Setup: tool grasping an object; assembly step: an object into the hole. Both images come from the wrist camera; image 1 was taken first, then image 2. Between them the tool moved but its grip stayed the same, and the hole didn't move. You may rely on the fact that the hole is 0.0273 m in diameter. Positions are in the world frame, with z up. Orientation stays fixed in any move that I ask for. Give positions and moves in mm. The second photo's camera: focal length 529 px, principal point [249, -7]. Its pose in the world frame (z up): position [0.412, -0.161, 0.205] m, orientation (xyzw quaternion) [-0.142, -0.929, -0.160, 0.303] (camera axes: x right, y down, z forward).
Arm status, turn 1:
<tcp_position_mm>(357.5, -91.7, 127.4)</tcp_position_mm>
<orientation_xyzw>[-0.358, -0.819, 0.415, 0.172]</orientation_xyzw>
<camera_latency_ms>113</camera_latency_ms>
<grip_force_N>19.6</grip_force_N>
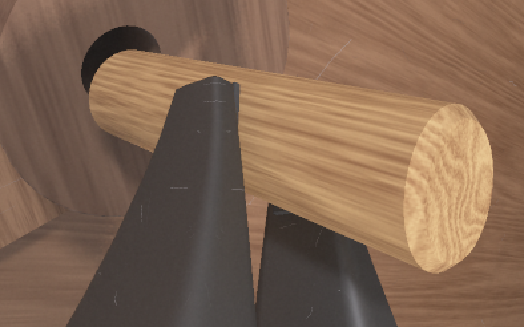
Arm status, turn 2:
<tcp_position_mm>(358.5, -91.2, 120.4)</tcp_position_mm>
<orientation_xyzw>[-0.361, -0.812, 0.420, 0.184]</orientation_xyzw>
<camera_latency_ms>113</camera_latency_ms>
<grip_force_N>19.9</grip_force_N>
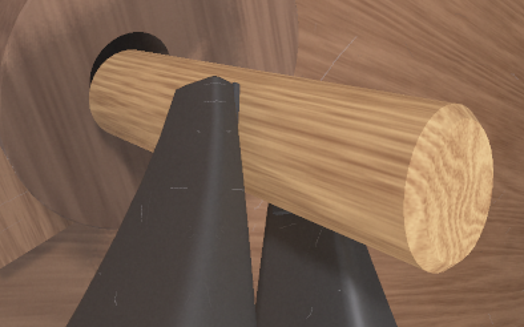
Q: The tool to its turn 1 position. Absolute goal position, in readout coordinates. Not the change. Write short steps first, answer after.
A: Now at (358.5, -91.2, 120.4)
Move by (-1.0, -0.5, 7.0)
x: 358.5 - 1.0 = 357.5
y: -91.2 - 0.5 = -91.7
z: 120.4 + 7.0 = 127.4
=> (357.5, -91.7, 127.4)
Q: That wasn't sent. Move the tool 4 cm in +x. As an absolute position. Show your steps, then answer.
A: Now at (358.5, -91.2, 120.4)
Move by (40.0, 0.0, 0.0)
x: 358.5 + 40.0 = 398.5
y: -91.2 + 0.0 = -91.2
z: 120.4 + 0.0 = 120.4
=> (398.5, -91.2, 120.4)
